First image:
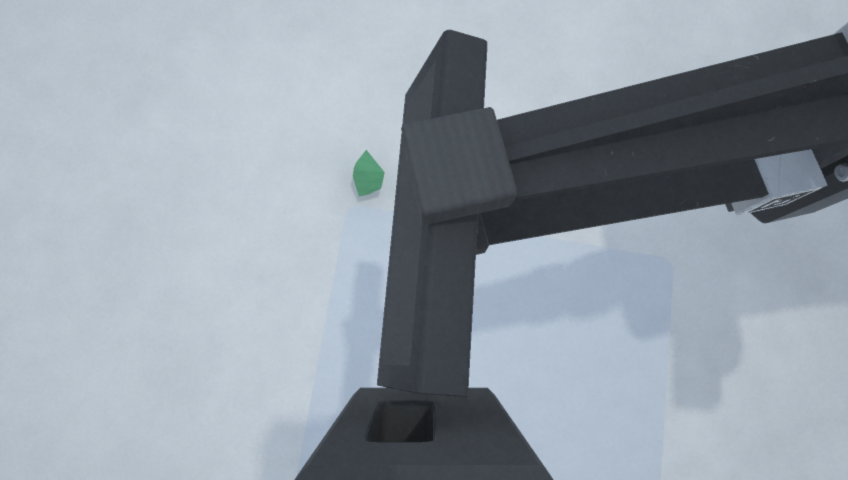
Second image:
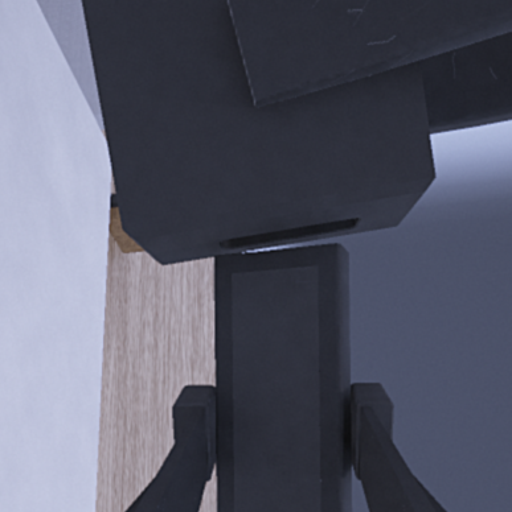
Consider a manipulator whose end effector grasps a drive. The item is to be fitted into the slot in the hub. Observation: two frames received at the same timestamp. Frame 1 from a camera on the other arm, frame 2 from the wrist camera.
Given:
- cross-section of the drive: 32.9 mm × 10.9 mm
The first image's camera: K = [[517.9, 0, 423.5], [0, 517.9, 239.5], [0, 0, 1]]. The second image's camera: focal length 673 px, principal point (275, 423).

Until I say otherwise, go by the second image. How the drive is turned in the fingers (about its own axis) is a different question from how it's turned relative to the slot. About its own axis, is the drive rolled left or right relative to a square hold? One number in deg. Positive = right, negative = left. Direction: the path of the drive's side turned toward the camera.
-18.4
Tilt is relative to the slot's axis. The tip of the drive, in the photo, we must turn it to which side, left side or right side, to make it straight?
left
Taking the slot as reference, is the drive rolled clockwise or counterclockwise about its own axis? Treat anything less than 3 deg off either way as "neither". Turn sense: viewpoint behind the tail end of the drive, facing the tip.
Counterclockwise
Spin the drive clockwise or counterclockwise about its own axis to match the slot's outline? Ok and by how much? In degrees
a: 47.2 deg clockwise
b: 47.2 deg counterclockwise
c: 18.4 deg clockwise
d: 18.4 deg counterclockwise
c
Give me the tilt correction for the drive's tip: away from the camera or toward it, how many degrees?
Toward the camera, 4.9°
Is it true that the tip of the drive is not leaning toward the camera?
Yes
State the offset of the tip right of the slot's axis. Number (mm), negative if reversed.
-3
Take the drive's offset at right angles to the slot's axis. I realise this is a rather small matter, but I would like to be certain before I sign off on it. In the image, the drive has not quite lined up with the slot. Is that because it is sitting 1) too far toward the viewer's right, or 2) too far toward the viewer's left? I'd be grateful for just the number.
2
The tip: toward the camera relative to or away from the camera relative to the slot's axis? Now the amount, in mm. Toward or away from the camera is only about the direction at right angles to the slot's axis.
3 mm toward
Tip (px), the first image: (417, 390)
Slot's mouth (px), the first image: (403, 417)
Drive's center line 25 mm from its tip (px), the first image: (426, 277)
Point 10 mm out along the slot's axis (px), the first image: (403, 369)
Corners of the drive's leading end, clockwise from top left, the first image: (375, 385), (417, 388), (470, 397), (416, 393)
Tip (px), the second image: (280, 254)
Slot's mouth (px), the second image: (289, 234)
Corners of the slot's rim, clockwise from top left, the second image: (219, 240), (360, 217), (354, 228), (224, 250)
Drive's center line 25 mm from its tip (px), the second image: (282, 354)
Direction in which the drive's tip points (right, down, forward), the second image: [-0.01, -1.00, 0.00]
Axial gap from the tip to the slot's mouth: 5 mm
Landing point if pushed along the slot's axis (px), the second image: (277, 234)
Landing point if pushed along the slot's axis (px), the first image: (417, 414)
